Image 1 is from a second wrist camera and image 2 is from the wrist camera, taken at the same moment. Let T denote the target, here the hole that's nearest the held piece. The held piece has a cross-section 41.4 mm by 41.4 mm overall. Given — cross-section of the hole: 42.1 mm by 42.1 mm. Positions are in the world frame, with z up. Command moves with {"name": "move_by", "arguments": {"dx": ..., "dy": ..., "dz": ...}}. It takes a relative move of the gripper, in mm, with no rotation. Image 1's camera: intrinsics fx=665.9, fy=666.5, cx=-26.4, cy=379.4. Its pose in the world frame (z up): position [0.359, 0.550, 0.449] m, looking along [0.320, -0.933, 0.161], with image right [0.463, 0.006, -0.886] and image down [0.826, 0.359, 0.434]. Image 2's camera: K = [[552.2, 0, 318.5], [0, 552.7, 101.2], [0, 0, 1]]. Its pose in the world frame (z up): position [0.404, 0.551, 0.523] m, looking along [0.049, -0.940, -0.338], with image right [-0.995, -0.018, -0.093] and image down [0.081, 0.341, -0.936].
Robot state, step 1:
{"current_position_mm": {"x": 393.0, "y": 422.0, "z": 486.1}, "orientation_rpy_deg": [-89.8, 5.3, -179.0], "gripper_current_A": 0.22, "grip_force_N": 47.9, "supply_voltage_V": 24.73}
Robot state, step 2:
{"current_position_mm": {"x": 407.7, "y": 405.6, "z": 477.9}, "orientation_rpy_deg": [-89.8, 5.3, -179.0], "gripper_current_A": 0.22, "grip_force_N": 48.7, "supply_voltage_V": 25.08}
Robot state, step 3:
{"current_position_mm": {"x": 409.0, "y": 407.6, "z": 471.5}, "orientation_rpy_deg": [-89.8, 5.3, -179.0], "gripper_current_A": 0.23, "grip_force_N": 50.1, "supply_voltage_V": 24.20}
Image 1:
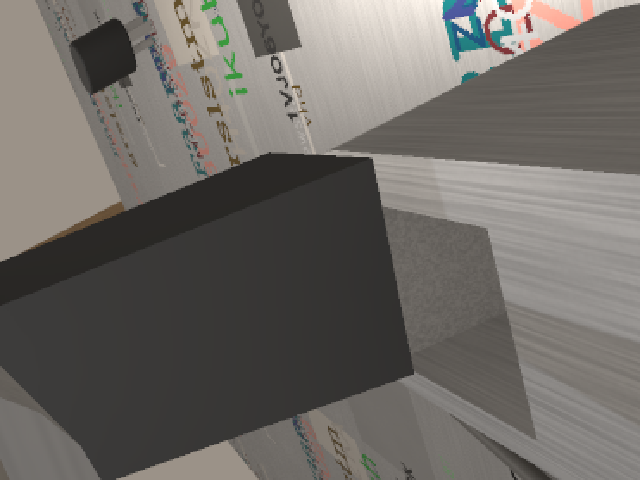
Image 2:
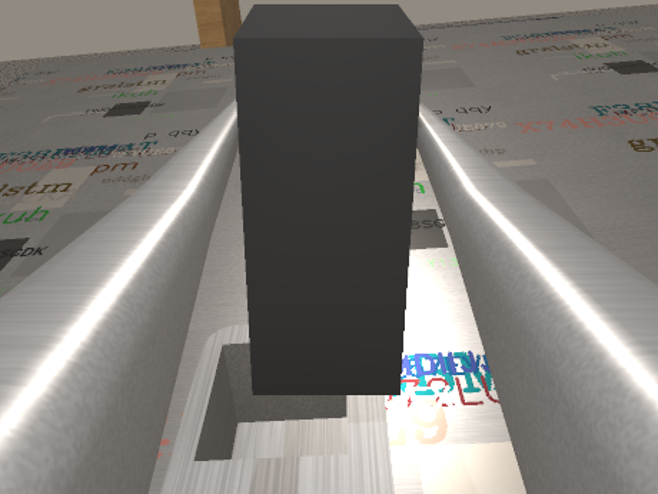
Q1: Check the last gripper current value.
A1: 0.23 A
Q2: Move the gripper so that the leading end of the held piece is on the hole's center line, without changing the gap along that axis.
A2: {"name": "move_by", "arguments": {"dx": 15.5, "dy": 9.8, "dz": 0.0}}
